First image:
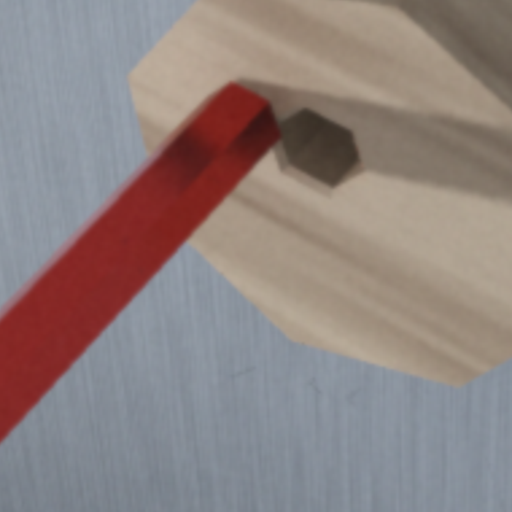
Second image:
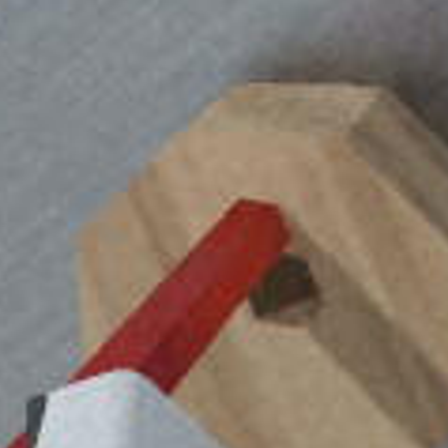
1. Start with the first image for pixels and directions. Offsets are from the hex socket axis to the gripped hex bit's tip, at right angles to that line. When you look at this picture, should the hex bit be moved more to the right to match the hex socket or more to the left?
right
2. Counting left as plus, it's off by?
5.9 mm
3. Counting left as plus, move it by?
-5.9 mm
